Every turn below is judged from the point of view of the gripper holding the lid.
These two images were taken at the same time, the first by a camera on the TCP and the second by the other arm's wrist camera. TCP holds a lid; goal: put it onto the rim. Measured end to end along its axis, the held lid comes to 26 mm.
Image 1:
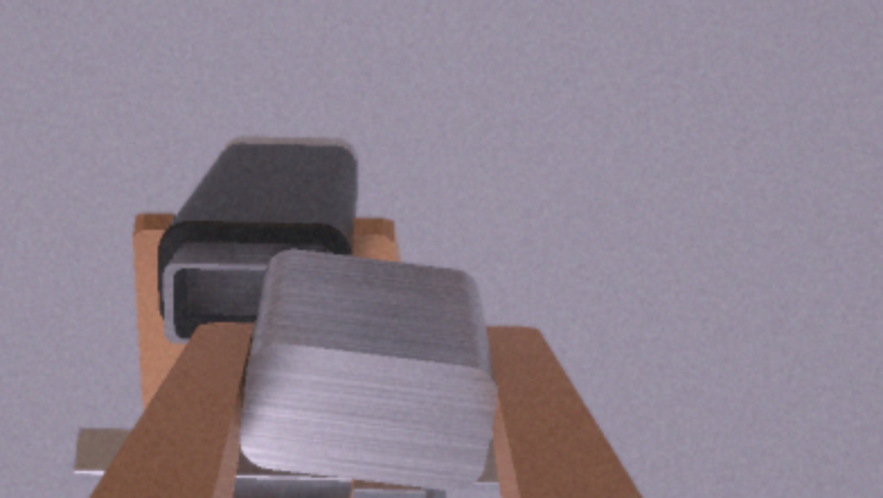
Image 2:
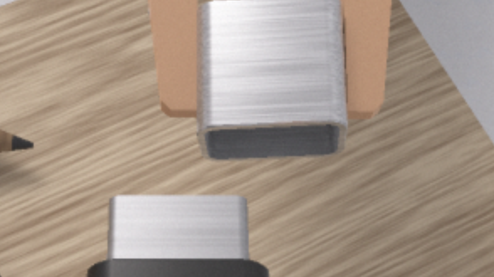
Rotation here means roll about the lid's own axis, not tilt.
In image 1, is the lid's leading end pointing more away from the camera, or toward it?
away
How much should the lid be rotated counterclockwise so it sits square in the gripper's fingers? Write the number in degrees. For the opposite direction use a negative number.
7
